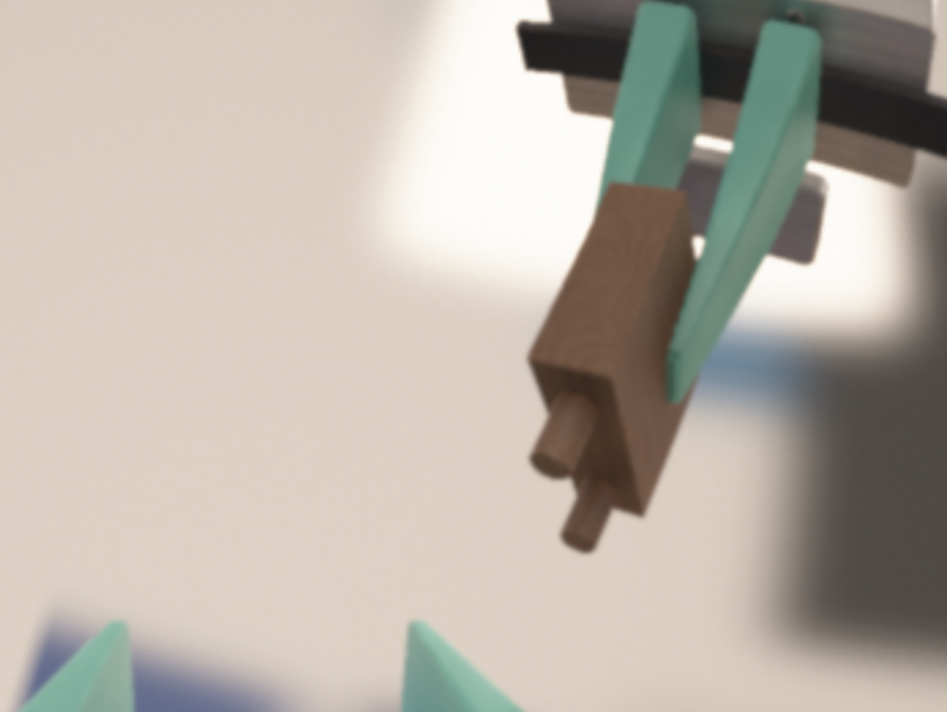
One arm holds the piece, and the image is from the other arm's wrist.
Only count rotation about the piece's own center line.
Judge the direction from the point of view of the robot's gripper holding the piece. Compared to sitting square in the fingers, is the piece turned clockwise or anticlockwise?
Clockwise
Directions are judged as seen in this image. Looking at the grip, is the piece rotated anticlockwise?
Yes
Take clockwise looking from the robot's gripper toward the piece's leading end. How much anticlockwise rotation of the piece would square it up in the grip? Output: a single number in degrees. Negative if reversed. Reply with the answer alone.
+7
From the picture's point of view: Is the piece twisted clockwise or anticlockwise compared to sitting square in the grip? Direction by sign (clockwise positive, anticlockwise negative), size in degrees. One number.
-7
